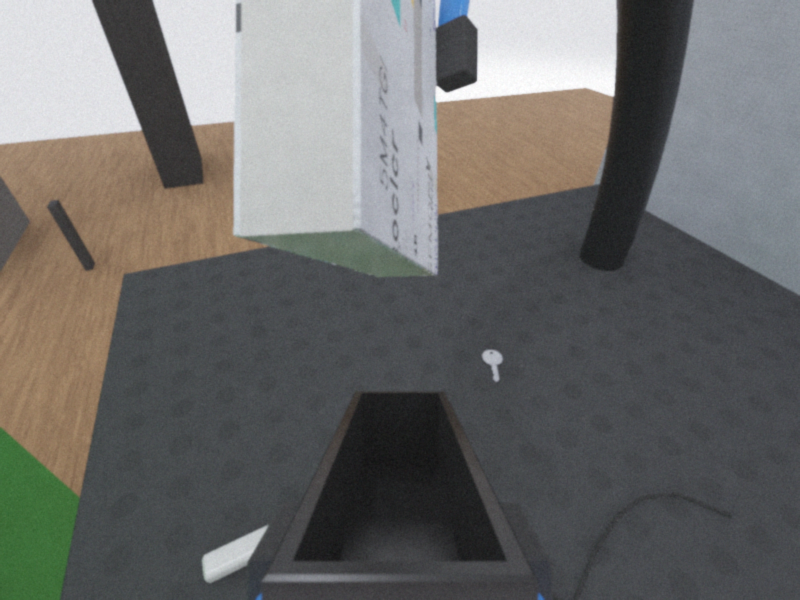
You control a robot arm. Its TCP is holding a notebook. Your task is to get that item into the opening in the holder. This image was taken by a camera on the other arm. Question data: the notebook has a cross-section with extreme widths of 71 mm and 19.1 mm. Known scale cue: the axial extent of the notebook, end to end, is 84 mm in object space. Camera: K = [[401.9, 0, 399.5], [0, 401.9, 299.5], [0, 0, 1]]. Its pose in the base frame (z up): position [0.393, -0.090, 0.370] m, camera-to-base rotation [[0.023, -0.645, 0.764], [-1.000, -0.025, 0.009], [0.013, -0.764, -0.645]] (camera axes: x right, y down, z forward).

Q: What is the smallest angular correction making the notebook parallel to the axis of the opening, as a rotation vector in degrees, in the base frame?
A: [0, -2, 0]
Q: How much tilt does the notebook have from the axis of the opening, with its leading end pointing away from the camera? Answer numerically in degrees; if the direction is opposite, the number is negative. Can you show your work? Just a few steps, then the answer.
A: Leading end at (372, 263)
50 mm back along its center line: (372, 42)
If it were straight, that would be at (372, 39)
The difference has a component of 3.8 px farther from the camera
At about 2.87 px/mm, that's 3.8 / 2.87 = 1.3 mm
Its back end leans asin(1.3 / 50) = 1° that way, so its leading end points closer to the camera
=> -1
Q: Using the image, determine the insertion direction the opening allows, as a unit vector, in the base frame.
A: [-0.65, -0.03, -0.76]
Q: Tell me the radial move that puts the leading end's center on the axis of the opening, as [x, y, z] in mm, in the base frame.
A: [-9.2, -6.3, 8.0]
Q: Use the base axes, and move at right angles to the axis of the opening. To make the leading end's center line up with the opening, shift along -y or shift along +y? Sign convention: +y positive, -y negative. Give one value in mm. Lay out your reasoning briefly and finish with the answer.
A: Move right ≈ 5.7 mm, along [0.05, -1.00, -0.01]
Move farther from the camera ≈ -12.4 mm, along [0.76, 0.05, -0.65]
y: 5.7 × -1.0 + -12.4 × 0.05 = -6.3 mm
=> -6.3
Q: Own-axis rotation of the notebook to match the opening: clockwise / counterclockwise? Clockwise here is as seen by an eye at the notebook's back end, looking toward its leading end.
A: counterclockwise
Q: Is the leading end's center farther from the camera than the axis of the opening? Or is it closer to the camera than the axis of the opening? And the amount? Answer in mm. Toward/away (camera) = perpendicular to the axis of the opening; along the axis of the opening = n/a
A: 12.4 mm farther
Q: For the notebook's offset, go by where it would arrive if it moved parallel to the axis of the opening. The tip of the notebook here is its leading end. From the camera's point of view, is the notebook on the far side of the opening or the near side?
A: The far side
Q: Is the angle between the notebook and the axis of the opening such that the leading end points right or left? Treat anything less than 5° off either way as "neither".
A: neither
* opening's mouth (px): (400, 437)
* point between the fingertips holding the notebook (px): (375, 12)
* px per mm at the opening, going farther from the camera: 1.8
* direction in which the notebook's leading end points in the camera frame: [0.00, 1.00, -0.03]
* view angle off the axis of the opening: 71°
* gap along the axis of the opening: 34.7 mm
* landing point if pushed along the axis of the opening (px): (372, 418)
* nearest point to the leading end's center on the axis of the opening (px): (400, 257)
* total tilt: 2°
